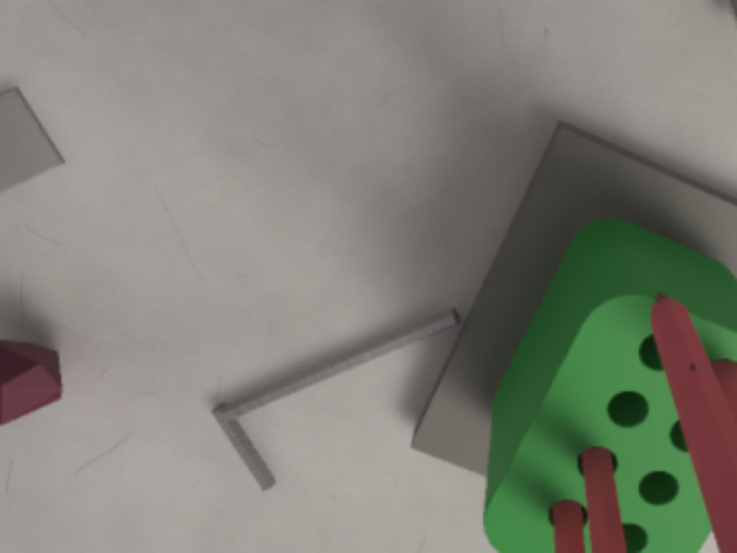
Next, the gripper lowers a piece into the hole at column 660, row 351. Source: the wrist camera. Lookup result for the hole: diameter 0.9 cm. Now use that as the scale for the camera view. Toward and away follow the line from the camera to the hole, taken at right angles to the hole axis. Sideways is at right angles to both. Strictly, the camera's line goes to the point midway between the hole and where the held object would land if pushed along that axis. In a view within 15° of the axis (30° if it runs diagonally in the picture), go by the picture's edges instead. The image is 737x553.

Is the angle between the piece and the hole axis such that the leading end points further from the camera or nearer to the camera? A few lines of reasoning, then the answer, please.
Leading end at (659, 293)
50 mm back along its center line: (703, 412)
If it were straight, that would be at (711, 430)
The difference has a component of 18.8 px nearer to the camera
At about 5.87 px/mm, that's 18.8 / 5.87 = 3.2 mm
Its back end leans asin(3.2 / 50) = 4° that way, so its leading end points further from the camera
Answer: Further
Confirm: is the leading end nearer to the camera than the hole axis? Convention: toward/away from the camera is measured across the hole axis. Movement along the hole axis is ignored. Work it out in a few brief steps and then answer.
Leading end at (659, 293), hole at (660, 351)
Gap along the axis ≈ 1.7 mm
Pushed straight in, it lands at (658, 290)
Its miss has a component of 59.1 px nearer to the camera
Scale that way ≈ 4.26 px/mm
Offset = 59.1 / 4.26 = 13.9 mm
Answer: Yes
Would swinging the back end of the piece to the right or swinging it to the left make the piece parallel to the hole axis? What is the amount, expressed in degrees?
0°
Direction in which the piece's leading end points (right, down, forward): [0.03, -0.24, 0.97]
